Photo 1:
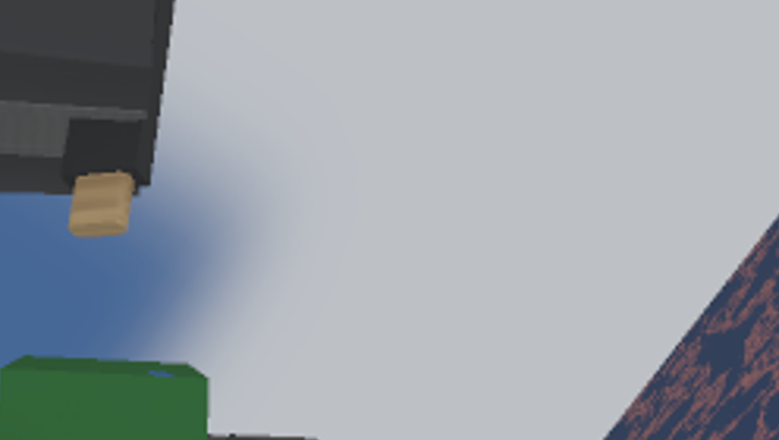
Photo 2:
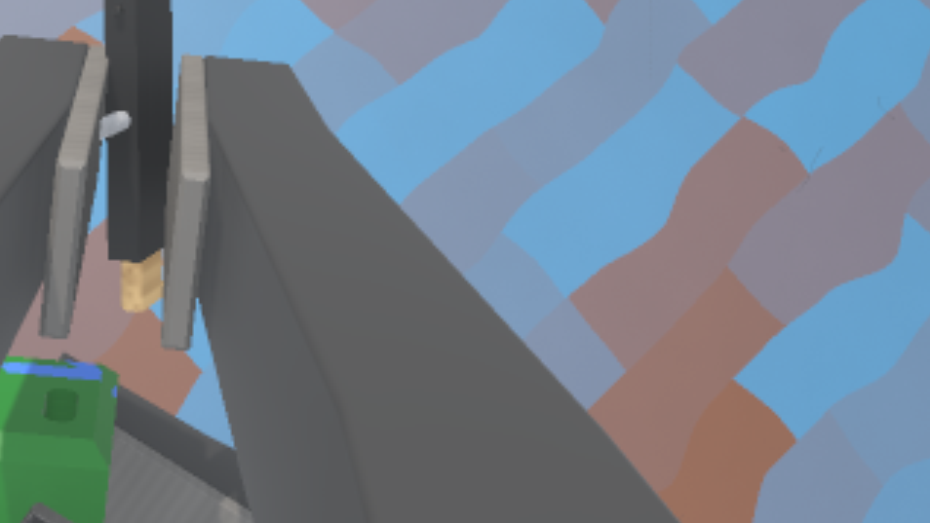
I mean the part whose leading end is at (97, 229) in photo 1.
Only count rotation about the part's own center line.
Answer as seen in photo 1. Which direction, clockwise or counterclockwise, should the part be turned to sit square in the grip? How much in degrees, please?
clockwise, 25.8 degrees
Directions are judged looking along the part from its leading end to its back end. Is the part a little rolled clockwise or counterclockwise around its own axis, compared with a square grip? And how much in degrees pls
counterclockwise, 25.8 degrees
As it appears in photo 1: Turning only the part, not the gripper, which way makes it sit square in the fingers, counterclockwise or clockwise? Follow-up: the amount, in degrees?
clockwise, 25.8 degrees
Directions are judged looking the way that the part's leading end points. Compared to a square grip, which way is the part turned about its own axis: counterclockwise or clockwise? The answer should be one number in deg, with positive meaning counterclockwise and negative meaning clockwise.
-25.8
